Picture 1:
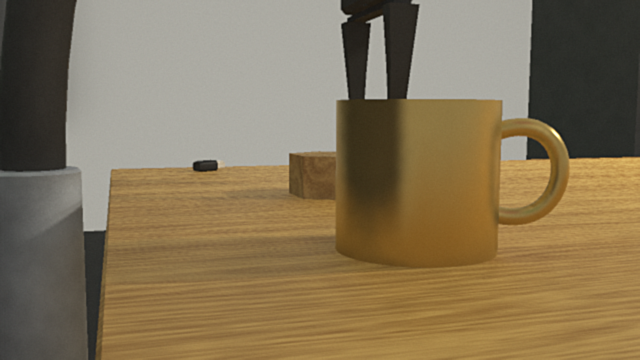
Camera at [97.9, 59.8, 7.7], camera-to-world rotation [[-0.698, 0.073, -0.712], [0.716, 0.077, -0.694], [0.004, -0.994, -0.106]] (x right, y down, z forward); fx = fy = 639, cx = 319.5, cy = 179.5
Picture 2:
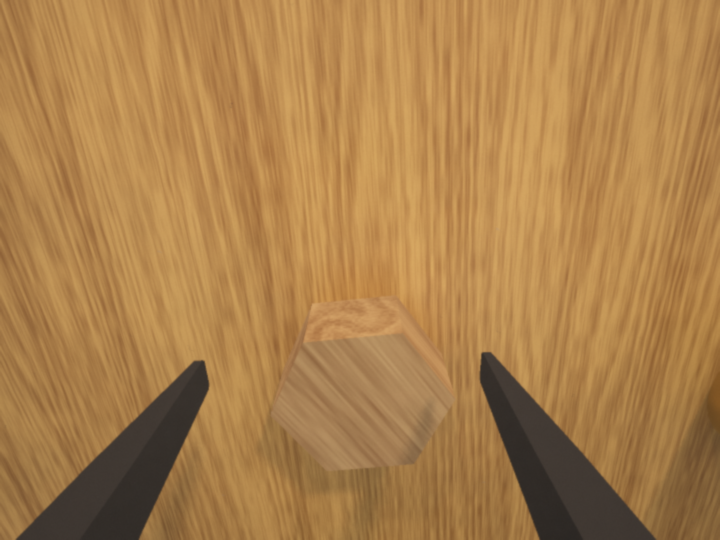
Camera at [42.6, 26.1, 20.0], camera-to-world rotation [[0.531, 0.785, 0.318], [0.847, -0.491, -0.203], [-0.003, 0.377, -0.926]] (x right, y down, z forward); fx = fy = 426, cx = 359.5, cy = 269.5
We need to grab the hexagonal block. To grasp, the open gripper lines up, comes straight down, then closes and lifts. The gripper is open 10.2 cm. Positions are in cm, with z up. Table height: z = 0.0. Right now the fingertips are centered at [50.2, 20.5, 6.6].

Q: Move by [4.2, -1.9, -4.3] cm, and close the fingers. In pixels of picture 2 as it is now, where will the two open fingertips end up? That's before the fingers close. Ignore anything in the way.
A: [260, 397] and [461, 391]

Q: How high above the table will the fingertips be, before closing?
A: 2.3 cm

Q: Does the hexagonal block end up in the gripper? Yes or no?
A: Yes
